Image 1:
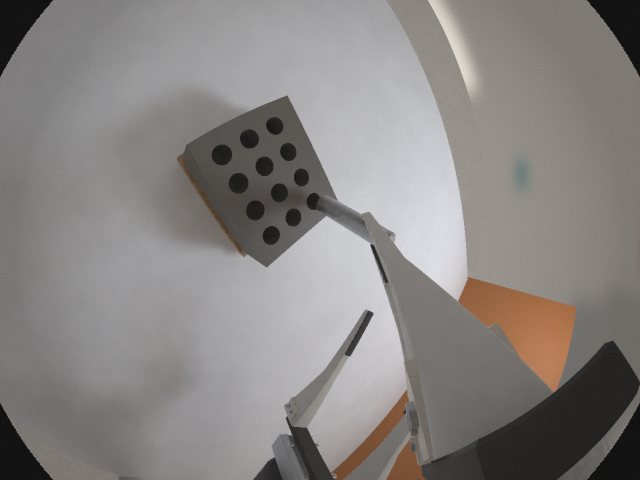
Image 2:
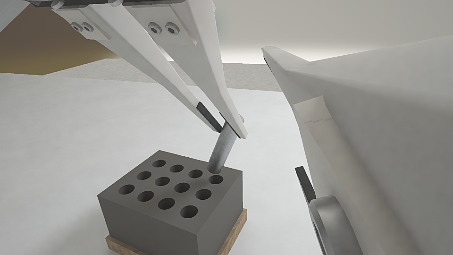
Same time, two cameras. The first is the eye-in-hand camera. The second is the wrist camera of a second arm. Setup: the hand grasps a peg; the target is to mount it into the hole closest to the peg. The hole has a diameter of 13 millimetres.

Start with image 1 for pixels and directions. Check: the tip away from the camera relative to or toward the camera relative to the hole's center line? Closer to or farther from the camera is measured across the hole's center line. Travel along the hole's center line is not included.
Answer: Toward

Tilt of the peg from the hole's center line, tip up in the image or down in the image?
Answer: Up

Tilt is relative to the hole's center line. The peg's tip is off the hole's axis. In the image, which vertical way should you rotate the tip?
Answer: Down

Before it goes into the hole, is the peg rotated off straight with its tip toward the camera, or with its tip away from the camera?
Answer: It's rotated with its tip toward the camera.

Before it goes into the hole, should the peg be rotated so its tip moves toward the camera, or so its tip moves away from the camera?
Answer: It should be rotated so its tip moves away from the camera.
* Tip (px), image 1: [321, 202]
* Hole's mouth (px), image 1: [313, 201]
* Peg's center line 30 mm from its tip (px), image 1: [355, 222]
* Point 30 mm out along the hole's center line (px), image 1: [341, 203]
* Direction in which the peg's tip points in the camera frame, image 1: [-0.70, -0.49, 0.52]
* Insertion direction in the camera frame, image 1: [-0.61, -0.17, 0.77]
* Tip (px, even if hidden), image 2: [213, 169]
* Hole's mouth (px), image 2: [215, 179]
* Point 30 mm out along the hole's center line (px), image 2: [213, 149]
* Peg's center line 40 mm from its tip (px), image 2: [228, 134]
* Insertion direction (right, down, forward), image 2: [0.04, 0.90, 0.43]
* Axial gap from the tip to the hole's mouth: 11.7 mm
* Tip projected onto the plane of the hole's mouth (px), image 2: [214, 180]
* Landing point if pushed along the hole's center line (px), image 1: [312, 202]
